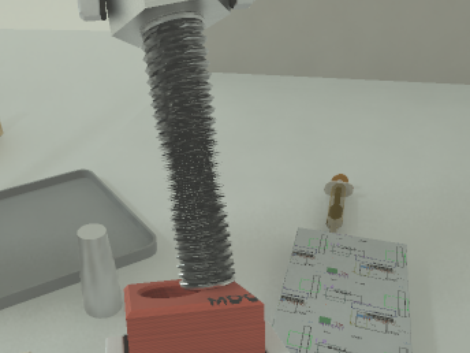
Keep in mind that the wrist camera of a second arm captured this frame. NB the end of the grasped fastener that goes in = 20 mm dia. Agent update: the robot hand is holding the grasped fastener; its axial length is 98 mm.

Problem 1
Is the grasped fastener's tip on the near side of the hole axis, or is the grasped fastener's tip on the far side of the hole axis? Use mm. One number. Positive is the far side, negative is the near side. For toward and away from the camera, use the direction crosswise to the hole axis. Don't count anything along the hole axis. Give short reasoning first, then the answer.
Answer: Tip at [207, 283], hole at [170, 289]
Gap along the axis ≈ 1.0 mm
Pushed straight in, it lands at [208, 285]
Its miss has a component of 1.1 px to the far side
Scale that way ≈ 0.65 px/mm
Offset = 1.1 / 0.65 = 1.7 mm
Answer: 1.7

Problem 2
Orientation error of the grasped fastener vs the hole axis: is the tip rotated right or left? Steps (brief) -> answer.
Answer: Tip at [207, 283]
50 mm back along its center line: [186, 130]
If it were straight, that would be at [200, 128]
The difference has a component of 14.1 px left
At about 3.21 px/mm, that's 14.1 / 3.21 = 4.4 mm
Its tail end leans asin(4.4 / 50) = 5° that way, so its tip points right
Answer: right

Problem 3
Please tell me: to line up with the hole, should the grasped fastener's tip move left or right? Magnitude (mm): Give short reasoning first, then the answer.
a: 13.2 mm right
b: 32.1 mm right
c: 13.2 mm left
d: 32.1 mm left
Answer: Tip at [207, 283], hole at [170, 289]
Gap along the axis ≈ 1.0 mm
Pushed straight in, it lands at [208, 285]
Its miss has a component of 38.1 px right
Scale that way ≈ 2.89 px/mm
Offset = 38.1 / 2.89 = 13.2 mm
Answer: c

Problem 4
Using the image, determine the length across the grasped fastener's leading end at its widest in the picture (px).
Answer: 53

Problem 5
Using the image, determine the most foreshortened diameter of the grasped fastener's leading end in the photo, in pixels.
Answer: 13

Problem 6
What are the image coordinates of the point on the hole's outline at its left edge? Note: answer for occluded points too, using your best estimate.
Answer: [140, 291]
